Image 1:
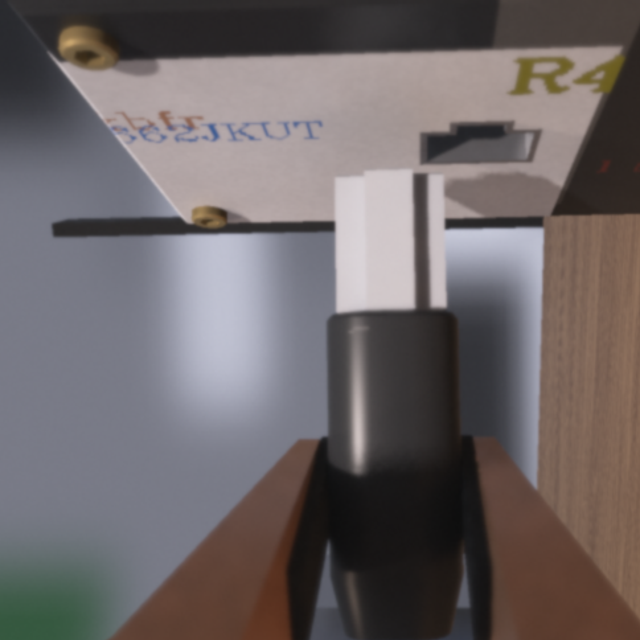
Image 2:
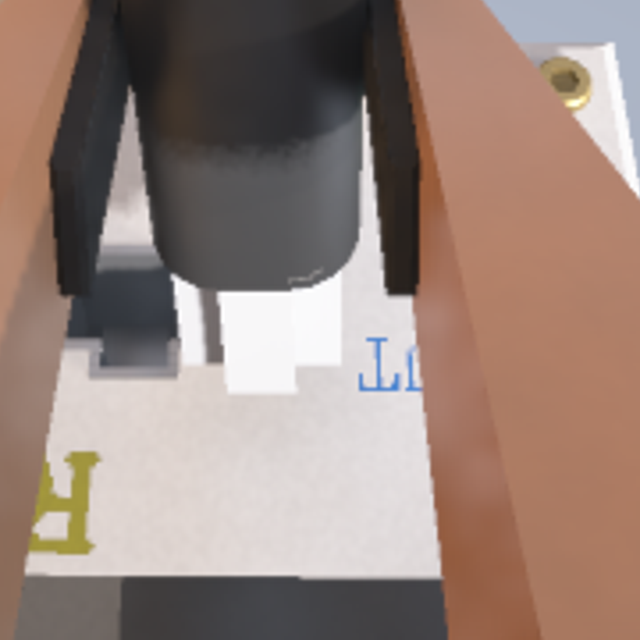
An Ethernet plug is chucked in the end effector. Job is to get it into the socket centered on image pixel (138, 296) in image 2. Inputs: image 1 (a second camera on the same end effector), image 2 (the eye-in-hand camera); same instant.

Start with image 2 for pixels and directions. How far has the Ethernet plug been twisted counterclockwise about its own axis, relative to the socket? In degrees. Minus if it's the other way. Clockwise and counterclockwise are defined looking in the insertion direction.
0
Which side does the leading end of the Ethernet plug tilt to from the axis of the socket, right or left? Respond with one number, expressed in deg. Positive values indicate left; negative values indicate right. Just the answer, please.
+1
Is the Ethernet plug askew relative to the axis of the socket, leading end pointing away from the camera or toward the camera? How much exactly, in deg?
Toward, 8 degrees
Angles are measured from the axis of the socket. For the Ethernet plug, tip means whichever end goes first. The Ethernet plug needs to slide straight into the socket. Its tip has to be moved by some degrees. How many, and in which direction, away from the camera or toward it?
8 degrees, away from the camera.
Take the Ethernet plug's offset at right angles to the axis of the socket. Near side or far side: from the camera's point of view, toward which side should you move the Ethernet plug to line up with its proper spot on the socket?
Far side
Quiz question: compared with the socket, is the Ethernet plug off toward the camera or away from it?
Toward it
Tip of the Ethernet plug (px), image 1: [390, 181]
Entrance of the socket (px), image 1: [478, 147]
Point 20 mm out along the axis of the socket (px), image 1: [483, 313]
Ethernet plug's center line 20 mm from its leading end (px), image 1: [393, 361]
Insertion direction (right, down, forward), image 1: [-0.01, -0.98, 0.19]
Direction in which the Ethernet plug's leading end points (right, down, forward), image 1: [-0.02, -1.00, 0.06]
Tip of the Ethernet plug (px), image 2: [262, 324]
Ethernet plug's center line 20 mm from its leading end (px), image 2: [253, 167]
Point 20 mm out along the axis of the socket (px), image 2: [113, 180]
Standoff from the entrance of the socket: 6 mm
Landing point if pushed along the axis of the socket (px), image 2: [264, 354]
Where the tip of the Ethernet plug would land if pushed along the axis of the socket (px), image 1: [389, 131]
